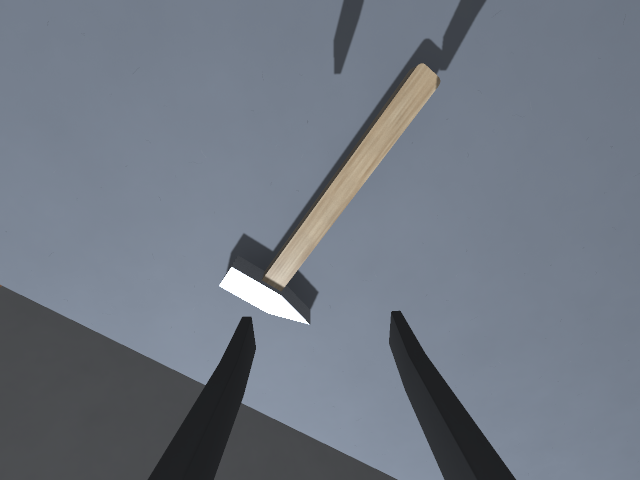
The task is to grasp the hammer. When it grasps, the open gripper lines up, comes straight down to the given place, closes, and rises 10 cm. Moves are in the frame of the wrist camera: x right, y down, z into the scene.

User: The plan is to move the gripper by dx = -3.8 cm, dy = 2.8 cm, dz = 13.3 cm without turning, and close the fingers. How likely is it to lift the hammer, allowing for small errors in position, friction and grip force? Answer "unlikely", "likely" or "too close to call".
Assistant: too close to call

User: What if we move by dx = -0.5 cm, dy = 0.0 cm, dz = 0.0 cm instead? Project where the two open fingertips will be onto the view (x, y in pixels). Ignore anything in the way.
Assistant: [243, 333] and [378, 328]

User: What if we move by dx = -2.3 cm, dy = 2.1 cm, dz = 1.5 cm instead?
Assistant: [215, 366] and [337, 362]
